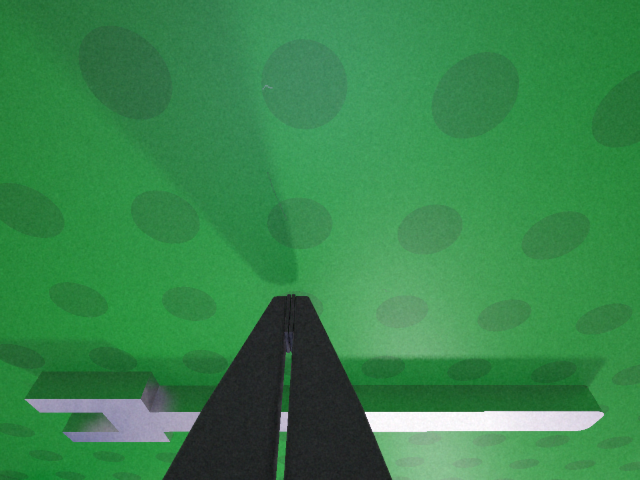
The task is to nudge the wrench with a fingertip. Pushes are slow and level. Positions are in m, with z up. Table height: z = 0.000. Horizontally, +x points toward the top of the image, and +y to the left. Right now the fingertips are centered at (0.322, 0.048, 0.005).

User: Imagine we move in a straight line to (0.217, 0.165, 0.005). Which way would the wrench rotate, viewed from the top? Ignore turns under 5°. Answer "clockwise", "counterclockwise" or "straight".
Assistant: counterclockwise

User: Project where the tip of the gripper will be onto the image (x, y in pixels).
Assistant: (90, 426)

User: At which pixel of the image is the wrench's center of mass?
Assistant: (300, 408)

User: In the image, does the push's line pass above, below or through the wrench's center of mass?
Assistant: Above it

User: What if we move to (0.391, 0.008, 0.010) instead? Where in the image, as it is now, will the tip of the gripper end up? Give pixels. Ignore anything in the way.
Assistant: (451, 123)

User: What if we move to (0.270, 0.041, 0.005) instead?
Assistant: (311, 376)
